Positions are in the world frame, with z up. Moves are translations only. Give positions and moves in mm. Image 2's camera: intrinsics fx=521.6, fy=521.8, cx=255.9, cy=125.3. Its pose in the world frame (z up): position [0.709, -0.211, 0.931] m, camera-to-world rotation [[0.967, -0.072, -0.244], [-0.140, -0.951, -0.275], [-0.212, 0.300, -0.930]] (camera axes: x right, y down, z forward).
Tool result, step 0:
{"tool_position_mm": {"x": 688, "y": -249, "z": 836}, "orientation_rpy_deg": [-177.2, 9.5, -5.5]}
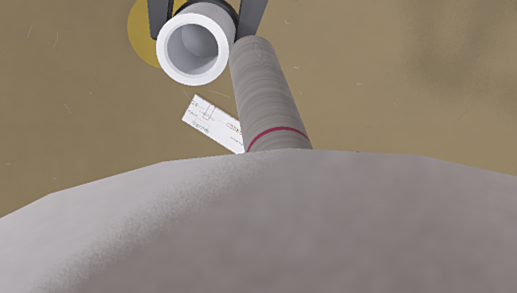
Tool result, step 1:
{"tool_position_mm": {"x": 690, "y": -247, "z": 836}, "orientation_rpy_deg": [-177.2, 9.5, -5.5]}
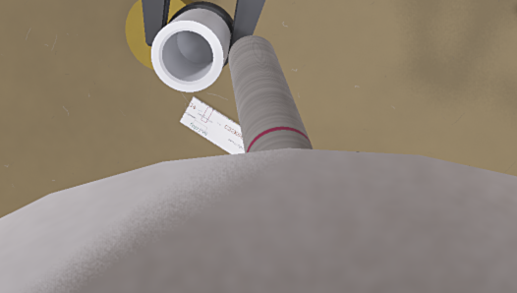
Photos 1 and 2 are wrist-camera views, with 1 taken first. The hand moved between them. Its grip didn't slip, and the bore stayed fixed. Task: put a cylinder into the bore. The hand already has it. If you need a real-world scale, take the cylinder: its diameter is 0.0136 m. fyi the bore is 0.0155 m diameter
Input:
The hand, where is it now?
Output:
{"x": 690, "y": -247, "z": 836}
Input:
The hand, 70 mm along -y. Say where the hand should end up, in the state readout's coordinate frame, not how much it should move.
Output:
{"x": 690, "y": -317, "z": 836}
